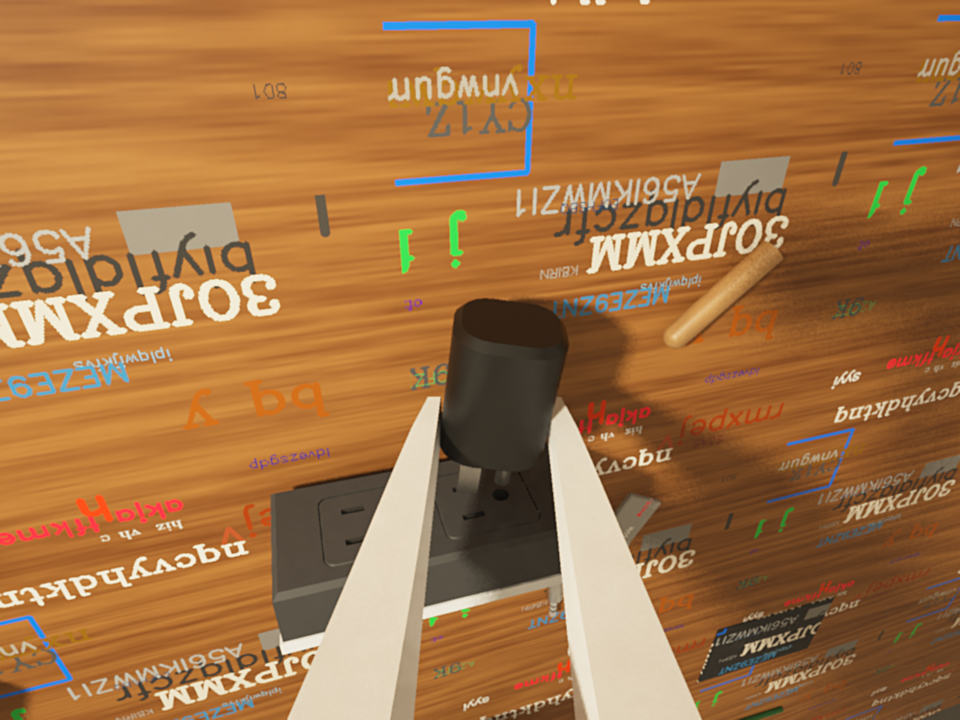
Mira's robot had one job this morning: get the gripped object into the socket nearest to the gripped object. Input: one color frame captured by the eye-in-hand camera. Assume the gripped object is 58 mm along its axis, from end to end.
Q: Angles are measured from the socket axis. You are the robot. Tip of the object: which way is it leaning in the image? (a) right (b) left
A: b
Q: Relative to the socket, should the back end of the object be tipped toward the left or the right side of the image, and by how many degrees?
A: Toward the left side, 7 degrees
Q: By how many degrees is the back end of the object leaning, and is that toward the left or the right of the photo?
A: 7°, toward the right.
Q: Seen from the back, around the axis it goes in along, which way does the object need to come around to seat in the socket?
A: Counterclockwise
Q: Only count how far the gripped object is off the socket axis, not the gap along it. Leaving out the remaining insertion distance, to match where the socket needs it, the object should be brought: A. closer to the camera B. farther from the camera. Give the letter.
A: A
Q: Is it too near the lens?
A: No
